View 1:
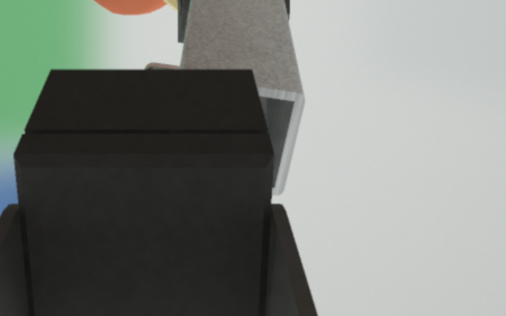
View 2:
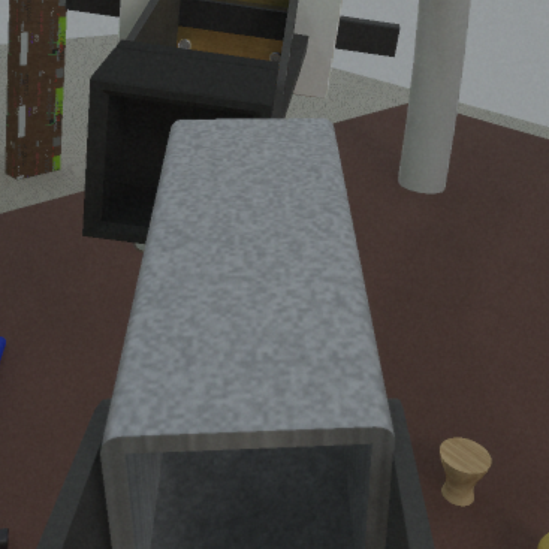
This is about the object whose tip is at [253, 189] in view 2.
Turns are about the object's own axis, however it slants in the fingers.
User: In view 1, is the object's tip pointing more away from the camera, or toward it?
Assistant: toward
